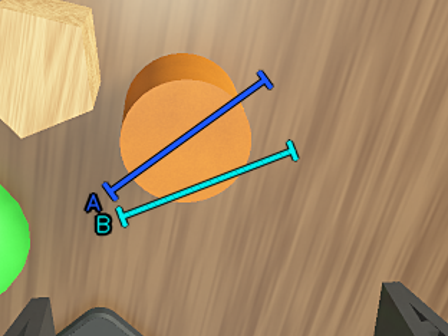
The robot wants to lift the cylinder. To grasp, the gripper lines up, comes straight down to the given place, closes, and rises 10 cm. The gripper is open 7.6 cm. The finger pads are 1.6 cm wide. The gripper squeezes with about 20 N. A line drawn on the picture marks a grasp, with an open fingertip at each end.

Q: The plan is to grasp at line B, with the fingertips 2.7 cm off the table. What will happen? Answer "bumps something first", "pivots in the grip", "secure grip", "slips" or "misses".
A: slips
